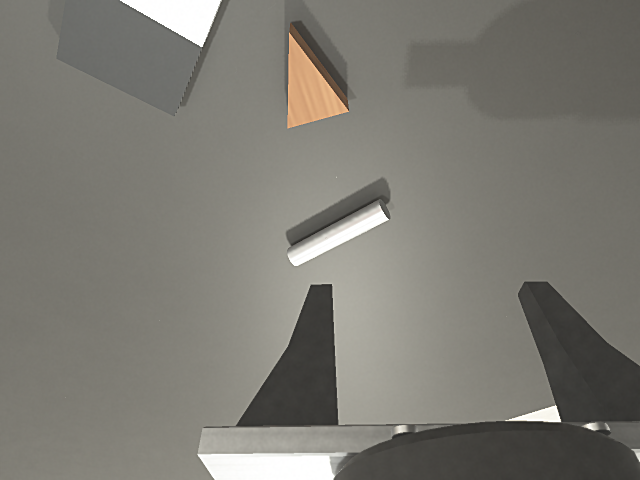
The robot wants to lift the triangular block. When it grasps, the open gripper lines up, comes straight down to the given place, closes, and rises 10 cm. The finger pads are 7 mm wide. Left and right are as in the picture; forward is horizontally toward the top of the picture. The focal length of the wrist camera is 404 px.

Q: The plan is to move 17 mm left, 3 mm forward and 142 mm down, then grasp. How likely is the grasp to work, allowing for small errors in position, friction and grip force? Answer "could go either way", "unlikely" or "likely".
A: unlikely

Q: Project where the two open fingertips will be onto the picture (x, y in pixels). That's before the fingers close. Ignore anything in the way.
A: (293, 78) and (398, 77)

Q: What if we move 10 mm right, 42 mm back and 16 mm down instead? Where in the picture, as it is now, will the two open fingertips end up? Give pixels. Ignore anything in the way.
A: (352, 321) and (493, 319)

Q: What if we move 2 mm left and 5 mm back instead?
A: (326, 300) and (510, 298)

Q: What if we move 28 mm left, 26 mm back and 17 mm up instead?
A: (243, 382) and (422, 380)

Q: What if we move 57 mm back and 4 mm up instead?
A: (329, 386) and (473, 384)
